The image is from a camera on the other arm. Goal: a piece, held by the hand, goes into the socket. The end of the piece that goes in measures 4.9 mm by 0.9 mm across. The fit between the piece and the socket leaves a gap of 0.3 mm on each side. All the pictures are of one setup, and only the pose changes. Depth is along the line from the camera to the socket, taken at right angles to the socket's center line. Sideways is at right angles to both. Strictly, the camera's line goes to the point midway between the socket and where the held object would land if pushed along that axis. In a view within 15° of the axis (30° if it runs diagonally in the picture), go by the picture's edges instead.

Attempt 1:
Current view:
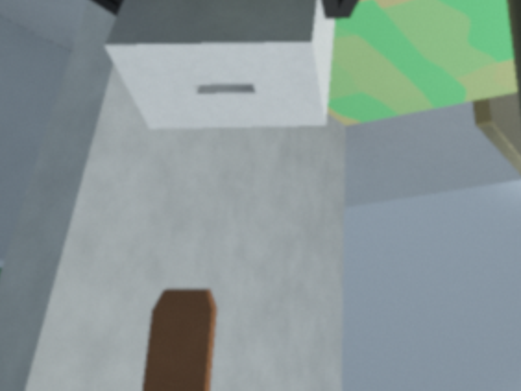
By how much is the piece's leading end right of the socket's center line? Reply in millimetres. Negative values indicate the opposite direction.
1
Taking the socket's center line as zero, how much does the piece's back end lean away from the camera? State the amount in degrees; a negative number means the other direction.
23
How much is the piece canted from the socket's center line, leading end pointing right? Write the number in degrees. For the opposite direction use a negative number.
-8
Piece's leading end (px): (186, 289)

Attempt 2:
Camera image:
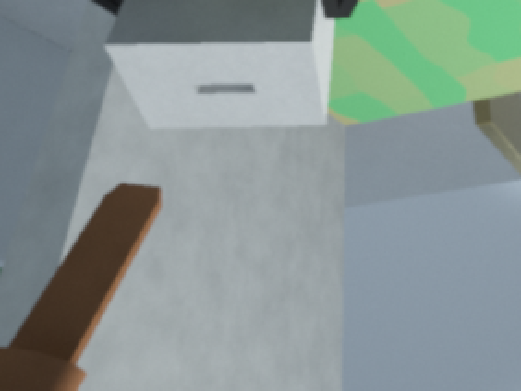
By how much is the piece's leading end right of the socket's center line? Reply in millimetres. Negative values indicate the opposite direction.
-5
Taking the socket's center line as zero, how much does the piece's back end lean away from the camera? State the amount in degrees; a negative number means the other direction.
-3
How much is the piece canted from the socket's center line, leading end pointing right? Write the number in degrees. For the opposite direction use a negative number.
13
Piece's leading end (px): (141, 186)

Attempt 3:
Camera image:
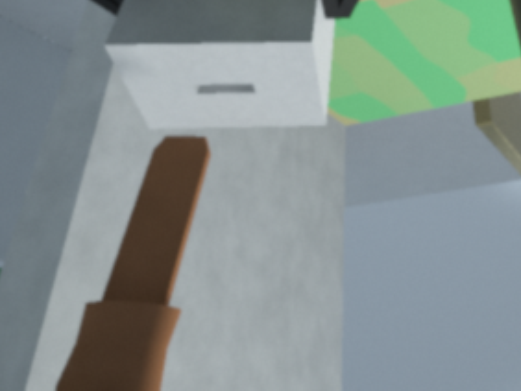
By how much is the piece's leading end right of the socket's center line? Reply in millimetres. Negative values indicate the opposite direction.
-2
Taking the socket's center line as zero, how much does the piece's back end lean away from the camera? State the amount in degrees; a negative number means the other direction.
6
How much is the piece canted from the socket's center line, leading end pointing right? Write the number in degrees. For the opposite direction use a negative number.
2
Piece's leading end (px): (186, 137)

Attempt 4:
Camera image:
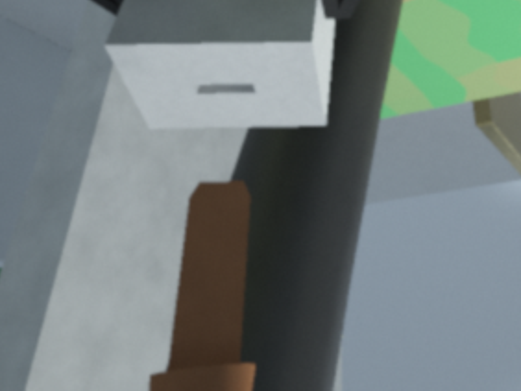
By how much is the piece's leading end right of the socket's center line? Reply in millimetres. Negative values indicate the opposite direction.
1
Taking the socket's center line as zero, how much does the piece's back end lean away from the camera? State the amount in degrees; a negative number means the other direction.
6
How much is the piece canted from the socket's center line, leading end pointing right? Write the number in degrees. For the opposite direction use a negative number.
-7
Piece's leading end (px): (221, 182)

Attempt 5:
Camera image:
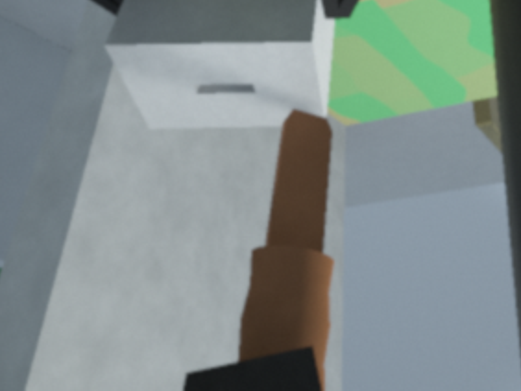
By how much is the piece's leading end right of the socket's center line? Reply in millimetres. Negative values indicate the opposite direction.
8
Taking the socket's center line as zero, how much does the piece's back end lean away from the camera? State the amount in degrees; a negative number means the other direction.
0
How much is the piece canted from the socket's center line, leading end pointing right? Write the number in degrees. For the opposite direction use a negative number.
0
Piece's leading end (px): (309, 114)
